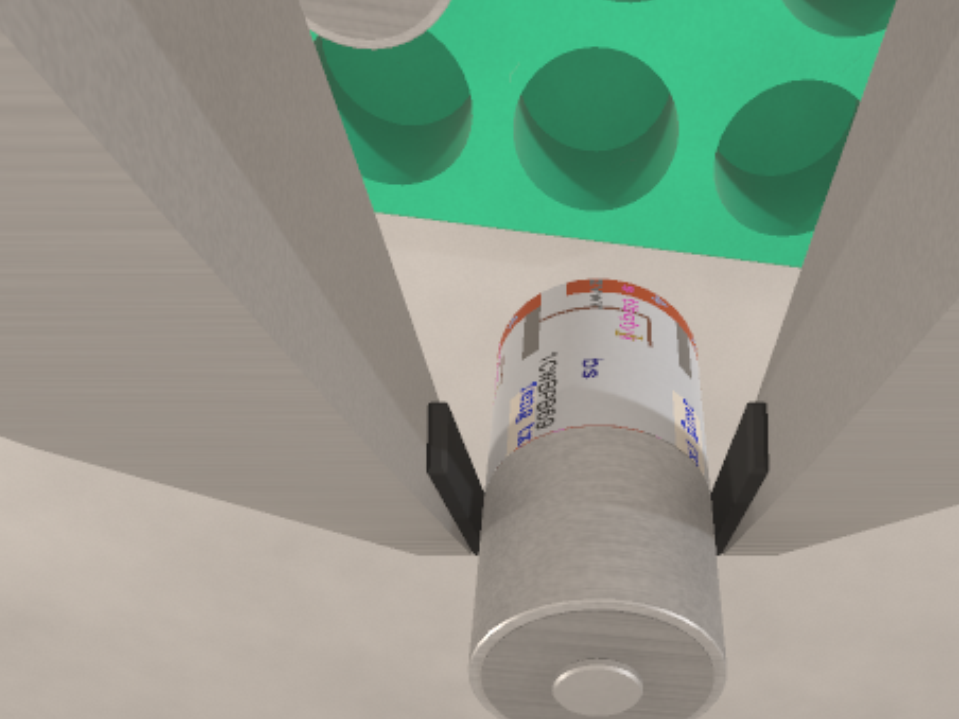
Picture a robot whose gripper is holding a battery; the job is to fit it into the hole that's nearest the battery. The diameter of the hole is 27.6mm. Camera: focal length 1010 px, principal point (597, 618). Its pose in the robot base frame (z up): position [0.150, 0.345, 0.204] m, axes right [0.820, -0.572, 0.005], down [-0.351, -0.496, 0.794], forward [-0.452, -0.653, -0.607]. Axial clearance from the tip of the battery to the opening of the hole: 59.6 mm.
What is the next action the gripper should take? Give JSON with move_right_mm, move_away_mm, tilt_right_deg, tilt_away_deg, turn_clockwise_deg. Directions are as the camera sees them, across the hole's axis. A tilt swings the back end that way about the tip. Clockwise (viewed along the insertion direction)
{"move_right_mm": 0.0, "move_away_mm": 0.0, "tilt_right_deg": 0, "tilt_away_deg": 0, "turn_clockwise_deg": 0}
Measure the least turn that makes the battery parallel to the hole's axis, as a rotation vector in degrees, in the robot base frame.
[0, 0, 0]
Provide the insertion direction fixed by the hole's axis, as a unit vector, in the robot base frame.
[0.00, 0.00, -1.00]
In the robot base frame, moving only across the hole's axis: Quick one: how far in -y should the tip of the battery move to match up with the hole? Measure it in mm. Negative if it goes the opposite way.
0.0
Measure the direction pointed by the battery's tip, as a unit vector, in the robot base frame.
[0.00, 0.00, -1.00]
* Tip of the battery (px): (597, 363)
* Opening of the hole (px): (595, 134)
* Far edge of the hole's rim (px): (596, 211)
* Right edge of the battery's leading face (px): (697, 363)
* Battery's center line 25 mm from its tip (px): (597, 502)
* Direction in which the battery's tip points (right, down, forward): [0.00, -0.79, 0.61]
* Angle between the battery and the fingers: 61°
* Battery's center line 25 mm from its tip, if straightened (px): (598, 502)
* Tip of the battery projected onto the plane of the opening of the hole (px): (595, 134)
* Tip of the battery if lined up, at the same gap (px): (597, 364)
